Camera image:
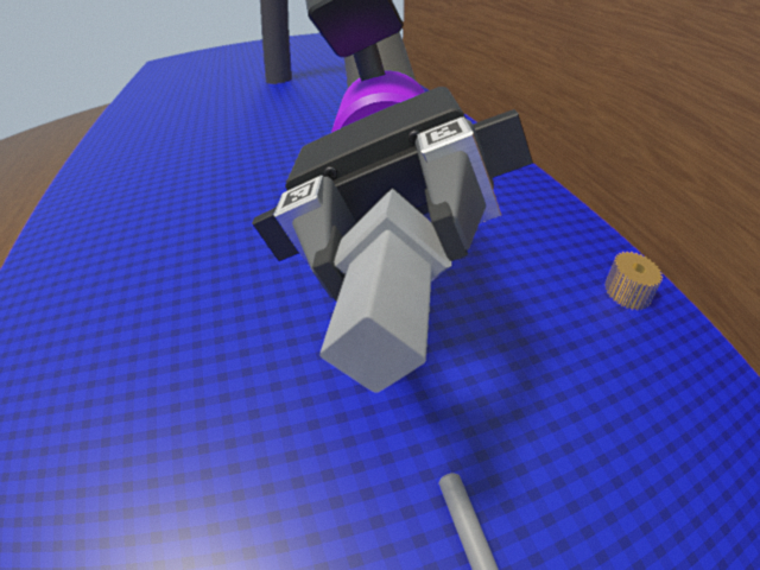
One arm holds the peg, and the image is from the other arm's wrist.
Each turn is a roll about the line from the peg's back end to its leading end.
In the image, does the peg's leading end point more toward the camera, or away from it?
toward

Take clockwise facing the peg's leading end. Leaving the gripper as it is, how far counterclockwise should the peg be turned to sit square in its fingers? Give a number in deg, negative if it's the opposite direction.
-24

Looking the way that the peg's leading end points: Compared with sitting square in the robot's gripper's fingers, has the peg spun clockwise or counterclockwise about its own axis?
clockwise

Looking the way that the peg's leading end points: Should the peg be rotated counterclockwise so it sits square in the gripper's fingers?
yes
